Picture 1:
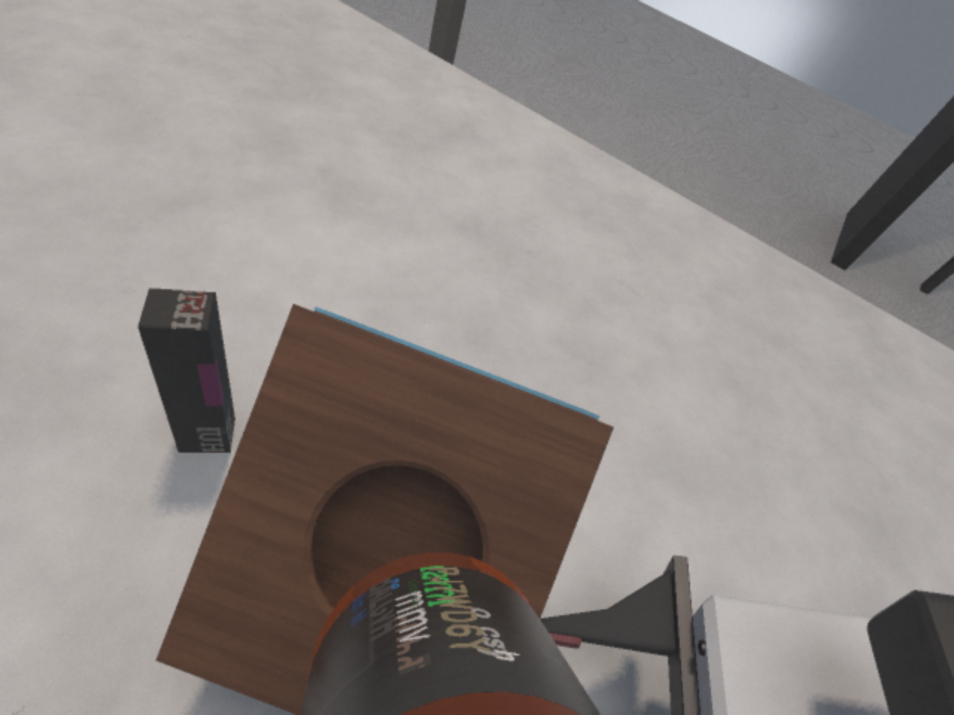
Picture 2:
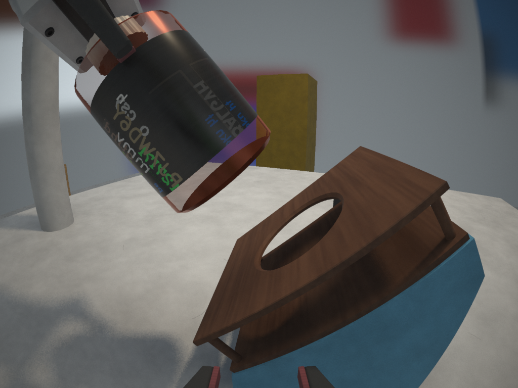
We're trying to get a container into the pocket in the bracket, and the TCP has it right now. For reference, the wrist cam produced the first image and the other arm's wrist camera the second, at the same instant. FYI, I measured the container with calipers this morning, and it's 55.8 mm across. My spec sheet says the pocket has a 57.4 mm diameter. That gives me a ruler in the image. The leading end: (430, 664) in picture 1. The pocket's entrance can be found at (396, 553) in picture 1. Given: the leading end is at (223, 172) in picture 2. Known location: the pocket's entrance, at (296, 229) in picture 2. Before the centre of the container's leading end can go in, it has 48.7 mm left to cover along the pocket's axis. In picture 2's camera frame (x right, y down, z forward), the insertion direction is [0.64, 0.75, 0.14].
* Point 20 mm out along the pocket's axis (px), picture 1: (386, 576)
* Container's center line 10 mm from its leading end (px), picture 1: (434, 688)
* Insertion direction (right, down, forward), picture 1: [0.00, 0.00, 1.00]
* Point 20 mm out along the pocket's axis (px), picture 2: (273, 202)
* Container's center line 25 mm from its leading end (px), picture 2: (187, 130)
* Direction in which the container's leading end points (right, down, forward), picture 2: [0.61, 0.72, 0.32]
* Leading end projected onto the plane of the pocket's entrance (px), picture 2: (290, 248)
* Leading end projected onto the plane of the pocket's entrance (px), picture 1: (441, 584)
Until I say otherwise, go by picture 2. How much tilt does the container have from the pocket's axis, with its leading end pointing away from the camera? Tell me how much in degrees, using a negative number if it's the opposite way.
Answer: +10
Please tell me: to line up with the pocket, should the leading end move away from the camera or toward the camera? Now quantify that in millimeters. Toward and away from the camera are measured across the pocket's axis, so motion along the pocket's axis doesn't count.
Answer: Away, 16 mm
